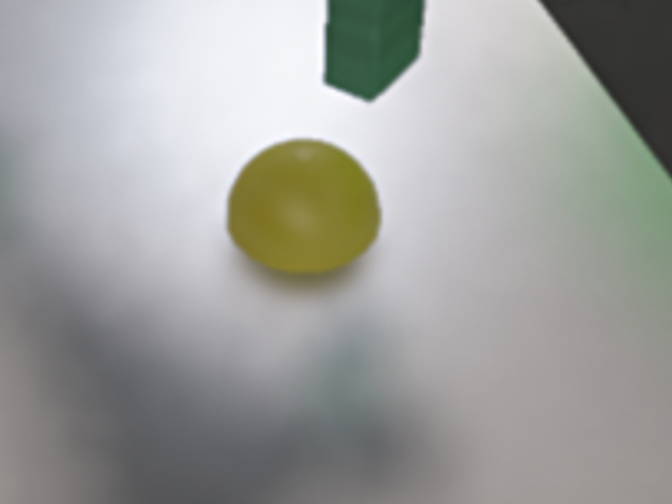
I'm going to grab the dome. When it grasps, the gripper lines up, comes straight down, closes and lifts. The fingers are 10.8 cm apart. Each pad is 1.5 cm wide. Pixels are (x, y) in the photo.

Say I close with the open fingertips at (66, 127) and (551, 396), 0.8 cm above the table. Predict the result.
It slips out as the fingers close.
